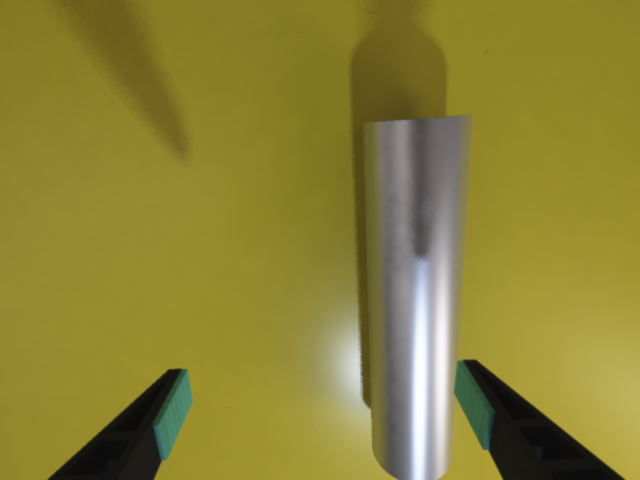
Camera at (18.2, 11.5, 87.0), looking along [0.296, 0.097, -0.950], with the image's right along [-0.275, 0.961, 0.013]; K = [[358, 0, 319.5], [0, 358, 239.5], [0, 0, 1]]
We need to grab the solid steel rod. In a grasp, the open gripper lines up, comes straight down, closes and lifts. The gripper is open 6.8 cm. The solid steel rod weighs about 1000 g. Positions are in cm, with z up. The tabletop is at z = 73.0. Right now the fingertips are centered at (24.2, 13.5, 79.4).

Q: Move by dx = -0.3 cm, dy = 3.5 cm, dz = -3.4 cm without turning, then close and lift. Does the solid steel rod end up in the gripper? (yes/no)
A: no

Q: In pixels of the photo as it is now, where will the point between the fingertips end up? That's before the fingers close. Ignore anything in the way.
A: (417, 329)

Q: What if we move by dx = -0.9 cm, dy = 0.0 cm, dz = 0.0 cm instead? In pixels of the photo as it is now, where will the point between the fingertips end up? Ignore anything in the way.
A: (332, 352)
